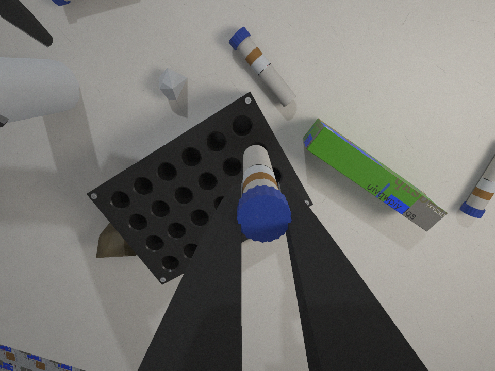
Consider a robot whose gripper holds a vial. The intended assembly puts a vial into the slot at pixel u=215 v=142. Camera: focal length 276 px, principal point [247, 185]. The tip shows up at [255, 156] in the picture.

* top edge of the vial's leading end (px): [255, 145]
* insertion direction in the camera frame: [-0.01, -0.31, 0.95]
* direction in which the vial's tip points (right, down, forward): [-0.01, -0.38, 0.92]
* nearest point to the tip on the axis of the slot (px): [203, 162]
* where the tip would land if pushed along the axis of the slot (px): [252, 138]
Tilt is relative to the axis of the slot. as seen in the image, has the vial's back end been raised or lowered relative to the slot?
it's been lowered.
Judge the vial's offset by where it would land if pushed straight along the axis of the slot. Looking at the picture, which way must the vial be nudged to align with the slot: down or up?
Down
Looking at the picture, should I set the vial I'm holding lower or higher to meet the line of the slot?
lower
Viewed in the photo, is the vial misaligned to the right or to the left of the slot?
Right
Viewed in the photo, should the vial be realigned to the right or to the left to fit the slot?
Left
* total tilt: 4°
